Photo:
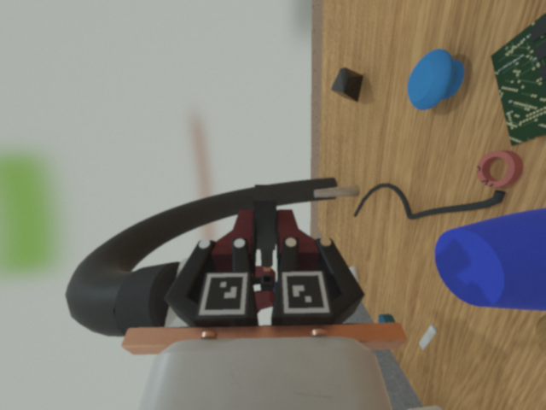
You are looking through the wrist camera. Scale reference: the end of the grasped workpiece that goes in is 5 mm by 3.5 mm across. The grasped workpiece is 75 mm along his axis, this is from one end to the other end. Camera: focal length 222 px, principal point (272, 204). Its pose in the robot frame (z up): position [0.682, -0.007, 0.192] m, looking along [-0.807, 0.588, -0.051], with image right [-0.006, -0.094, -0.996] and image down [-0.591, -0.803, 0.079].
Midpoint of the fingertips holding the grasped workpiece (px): (266, 220)
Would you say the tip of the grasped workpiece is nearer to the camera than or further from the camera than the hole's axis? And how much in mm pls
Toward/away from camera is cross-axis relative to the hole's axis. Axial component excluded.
Further, 3.1 mm
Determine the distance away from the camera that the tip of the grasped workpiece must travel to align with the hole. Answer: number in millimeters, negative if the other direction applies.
-3.1
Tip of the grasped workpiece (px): (267, 268)
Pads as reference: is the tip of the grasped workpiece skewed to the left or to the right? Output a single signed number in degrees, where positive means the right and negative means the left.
-1.0
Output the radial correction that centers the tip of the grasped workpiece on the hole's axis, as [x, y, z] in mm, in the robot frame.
[0.0, -3.1, 0.4]
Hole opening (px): (267, 278)
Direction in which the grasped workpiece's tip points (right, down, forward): [-0.01, 0.68, 0.73]
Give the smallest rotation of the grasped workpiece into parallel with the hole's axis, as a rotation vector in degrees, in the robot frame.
[0, -1, -6]
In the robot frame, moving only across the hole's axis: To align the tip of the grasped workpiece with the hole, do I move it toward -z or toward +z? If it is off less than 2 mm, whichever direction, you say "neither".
neither
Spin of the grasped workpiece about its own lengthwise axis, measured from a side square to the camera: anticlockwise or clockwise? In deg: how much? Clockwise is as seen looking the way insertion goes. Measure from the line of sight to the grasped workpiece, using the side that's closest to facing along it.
Can't tell exactly from this view: somewhere between 25.0° clockwise and 9.0° anticlockwise. I'd look again from closer, or from another side.
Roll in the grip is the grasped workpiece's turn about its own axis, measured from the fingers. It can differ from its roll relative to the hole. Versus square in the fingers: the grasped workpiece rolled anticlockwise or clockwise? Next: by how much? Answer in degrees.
Hard to tell from this view: probably between 23.0° clockwise and 12.0° anticlockwise. A closer look or another angle would help.
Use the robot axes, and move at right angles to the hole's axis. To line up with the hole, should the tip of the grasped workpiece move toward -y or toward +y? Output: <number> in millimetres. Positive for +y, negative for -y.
-3.1
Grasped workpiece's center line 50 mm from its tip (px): (266, 225)
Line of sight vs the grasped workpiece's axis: 26.6°
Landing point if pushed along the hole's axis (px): (267, 274)
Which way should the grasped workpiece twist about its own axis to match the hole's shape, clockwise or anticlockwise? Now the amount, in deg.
Can't tell exactly from this view: probably between 10.0° clockwise and 24.0° anticlockwise. A closer look or another angle would help.
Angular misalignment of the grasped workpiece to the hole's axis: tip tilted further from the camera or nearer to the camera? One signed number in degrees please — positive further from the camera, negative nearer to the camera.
-6.4
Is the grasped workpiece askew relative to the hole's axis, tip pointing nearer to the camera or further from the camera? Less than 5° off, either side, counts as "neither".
Nearer
